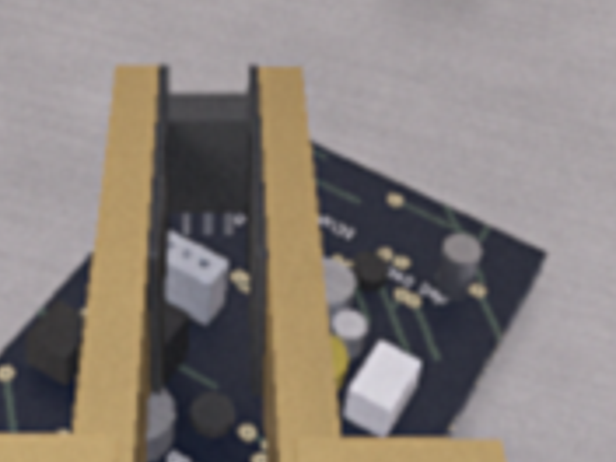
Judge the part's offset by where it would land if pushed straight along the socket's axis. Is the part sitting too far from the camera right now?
No

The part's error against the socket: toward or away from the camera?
Toward

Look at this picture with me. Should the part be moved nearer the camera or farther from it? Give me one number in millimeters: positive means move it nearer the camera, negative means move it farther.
-1 mm

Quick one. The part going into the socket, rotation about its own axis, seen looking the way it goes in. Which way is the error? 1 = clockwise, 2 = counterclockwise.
2

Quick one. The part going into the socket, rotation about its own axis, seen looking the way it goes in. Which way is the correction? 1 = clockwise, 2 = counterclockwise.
1

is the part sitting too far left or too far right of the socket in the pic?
too far right

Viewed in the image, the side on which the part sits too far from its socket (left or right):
Right

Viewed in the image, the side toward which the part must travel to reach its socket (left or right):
Left

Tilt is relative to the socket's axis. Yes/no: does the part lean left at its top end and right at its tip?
yes

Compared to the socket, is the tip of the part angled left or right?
Right.

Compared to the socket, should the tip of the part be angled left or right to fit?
Left.

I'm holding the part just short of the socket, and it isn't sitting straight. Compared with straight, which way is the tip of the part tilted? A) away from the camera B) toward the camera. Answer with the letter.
A

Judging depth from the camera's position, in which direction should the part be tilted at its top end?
Away from the camera's position

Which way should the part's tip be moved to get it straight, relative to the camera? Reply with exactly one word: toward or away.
toward
